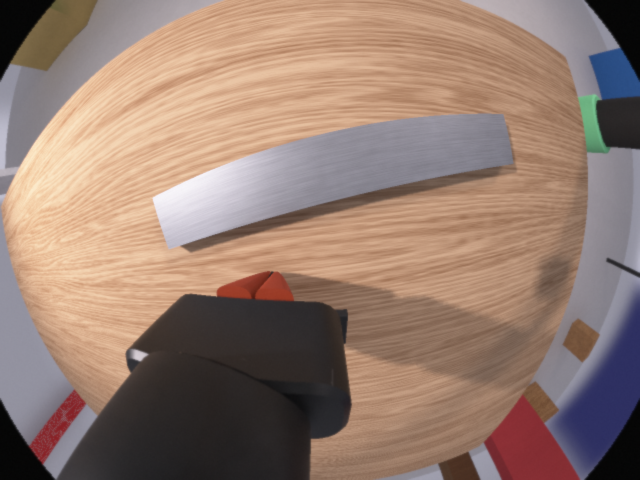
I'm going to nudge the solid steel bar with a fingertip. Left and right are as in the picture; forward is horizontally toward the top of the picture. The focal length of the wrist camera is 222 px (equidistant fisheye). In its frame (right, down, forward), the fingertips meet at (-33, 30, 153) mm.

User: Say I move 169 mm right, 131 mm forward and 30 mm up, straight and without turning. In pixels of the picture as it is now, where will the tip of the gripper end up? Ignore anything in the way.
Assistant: (518, 111)

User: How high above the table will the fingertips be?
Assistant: 36 mm

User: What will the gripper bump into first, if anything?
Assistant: Nothing
